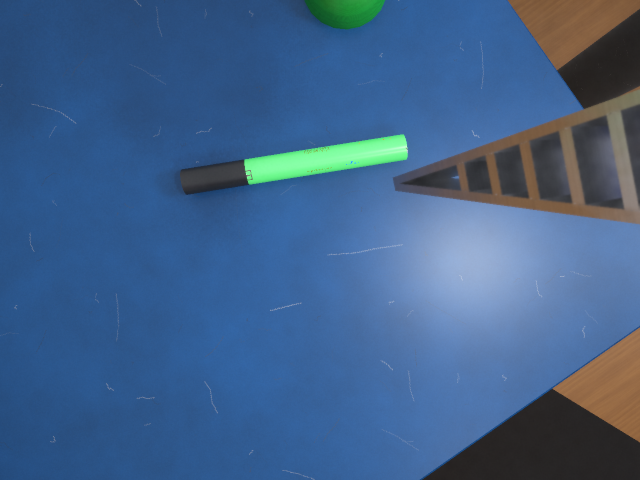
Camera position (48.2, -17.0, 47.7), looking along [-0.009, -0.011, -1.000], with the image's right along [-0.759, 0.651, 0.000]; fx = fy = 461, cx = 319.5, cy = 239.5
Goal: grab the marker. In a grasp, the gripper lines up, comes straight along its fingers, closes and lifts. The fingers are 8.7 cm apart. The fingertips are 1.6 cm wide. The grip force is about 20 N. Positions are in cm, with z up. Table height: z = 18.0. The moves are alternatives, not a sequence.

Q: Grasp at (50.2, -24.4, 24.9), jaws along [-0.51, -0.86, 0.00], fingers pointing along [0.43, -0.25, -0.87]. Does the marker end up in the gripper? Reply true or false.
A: false

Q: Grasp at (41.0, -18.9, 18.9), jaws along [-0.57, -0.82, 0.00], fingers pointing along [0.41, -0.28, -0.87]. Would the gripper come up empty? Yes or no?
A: No

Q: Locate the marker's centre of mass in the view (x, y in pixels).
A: (293, 164)

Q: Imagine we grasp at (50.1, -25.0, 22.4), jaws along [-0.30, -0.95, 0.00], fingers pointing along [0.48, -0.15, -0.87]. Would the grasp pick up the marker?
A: No

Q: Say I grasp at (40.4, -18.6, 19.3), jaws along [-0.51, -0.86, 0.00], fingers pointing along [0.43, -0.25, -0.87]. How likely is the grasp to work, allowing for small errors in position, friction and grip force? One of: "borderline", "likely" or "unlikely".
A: borderline

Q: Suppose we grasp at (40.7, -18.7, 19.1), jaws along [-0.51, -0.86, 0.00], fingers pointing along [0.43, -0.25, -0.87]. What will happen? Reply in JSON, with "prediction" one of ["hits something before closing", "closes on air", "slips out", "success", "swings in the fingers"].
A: {"prediction": "success"}
